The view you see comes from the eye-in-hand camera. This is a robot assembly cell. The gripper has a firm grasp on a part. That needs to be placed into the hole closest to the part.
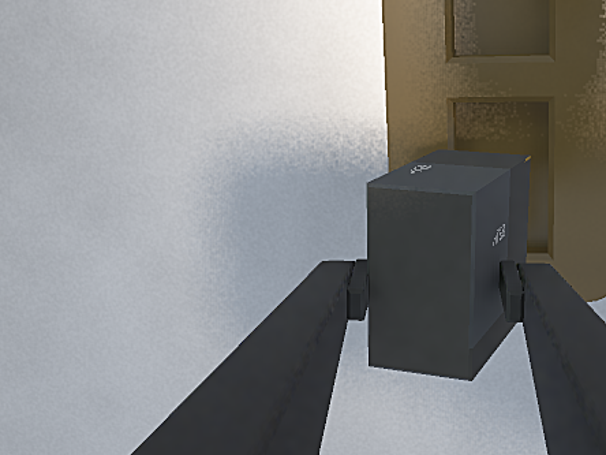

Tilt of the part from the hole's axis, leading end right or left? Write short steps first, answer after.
Leading end at (482, 231)
30 mm back along its center line: (420, 282)
If it were straight, that would be at (464, 286)
The difference has a component of 45.2 px left
At about 7.48 px/mm, that's 45.2 / 7.48 = 6.0 mm
Its back end leans asin(6.0 / 30) = 12° that way, so its leading end points right
=> Right
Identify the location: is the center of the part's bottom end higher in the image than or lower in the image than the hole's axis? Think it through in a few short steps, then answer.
Leading end at (482, 231), hole at (500, 180)
Gap along the axis ≈ 21.5 mm
Pushed straight in, it lands at (491, 203)
Its miss has a component of 23.3 px down in the image
Scale that way ≈ 5.35 px/mm
Offset = 23.3 / 5.35 = 4.4 mm
=> Lower
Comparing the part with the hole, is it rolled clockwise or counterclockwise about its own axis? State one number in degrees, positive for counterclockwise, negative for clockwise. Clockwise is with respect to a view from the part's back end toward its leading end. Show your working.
Across its leading end, its midline runs from (480, 304) to (484, 154)
Matched to the hole, that would run from (483, 305) to (481, 154)
So it's rolled about 2° clockwise
=> -2
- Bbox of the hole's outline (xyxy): [452, 102, 548, 255]
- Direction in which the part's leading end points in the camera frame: [0.32, -0.27, 0.91]
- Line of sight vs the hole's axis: 11°
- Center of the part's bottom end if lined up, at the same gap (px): (492, 205)
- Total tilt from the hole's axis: 12°
